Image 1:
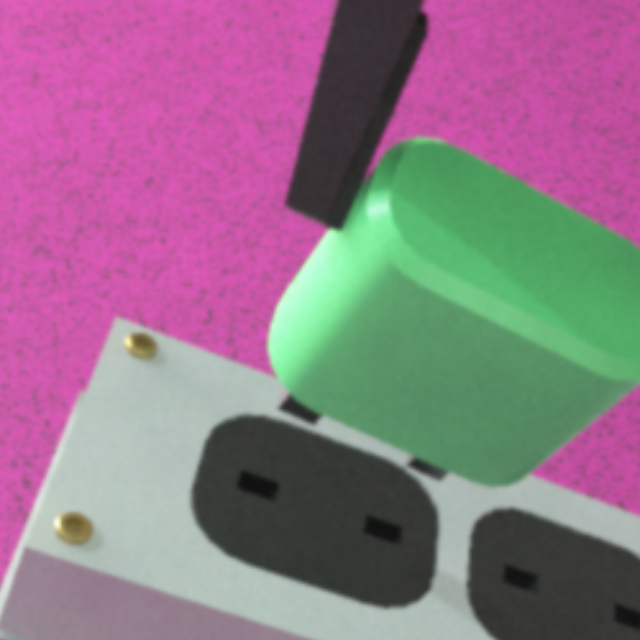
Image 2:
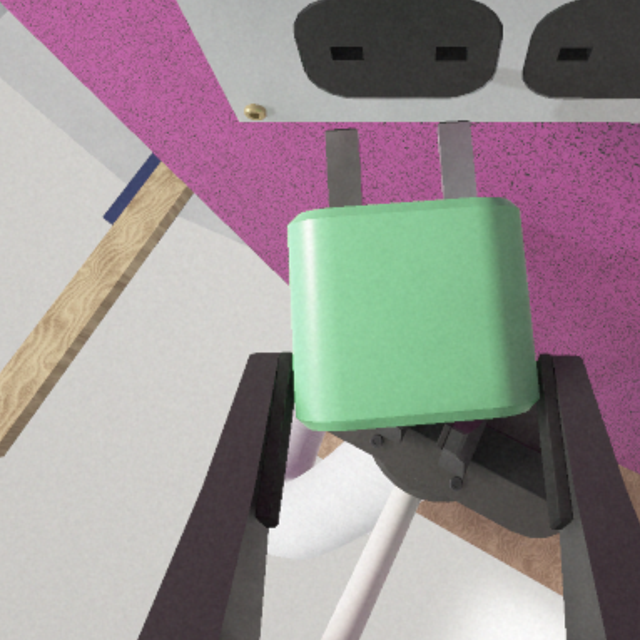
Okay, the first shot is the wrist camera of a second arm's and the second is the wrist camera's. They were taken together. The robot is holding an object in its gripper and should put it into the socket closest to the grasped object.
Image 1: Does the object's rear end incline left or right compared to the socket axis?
right
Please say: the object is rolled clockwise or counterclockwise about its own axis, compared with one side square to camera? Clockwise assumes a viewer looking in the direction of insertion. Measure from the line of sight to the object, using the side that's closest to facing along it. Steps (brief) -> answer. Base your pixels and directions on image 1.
Across its tip, its midline runs from (278, 400) to (440, 472)
Square to the camera, that would run from (294, 375) to (428, 498)
So it's rolled about 23° counterclockwise
Answer: counterclockwise
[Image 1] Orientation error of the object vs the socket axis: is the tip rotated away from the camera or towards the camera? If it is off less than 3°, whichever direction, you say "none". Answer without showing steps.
away
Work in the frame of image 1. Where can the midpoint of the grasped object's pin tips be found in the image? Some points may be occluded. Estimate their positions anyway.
(361, 437)
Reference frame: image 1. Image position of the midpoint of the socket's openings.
(321, 508)
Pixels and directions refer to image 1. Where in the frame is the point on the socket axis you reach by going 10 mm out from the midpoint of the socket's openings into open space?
(343, 469)
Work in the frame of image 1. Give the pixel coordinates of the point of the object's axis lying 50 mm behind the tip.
(518, 269)
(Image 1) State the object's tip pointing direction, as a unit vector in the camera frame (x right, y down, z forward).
[-0.49, 0.39, 0.78]
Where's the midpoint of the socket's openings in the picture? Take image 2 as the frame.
(399, 53)
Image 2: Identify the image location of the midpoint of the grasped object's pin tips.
(397, 127)
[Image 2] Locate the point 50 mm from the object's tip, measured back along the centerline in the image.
(417, 388)
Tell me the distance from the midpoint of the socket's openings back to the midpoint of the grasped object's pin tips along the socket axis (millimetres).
17.9 mm
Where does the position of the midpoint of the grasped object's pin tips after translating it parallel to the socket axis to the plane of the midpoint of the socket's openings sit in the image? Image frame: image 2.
(399, 53)
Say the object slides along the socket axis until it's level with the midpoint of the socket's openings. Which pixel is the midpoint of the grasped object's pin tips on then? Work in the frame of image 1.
(321, 508)
